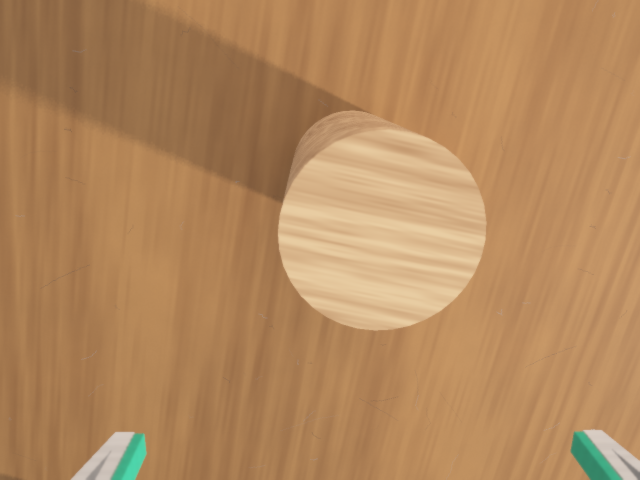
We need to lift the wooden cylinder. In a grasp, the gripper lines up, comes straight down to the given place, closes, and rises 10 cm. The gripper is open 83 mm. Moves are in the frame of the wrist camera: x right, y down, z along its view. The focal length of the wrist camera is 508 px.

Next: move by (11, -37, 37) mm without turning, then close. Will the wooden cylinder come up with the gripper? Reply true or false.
false

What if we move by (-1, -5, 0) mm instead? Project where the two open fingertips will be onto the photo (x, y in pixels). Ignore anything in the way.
(139, 414) and (563, 412)
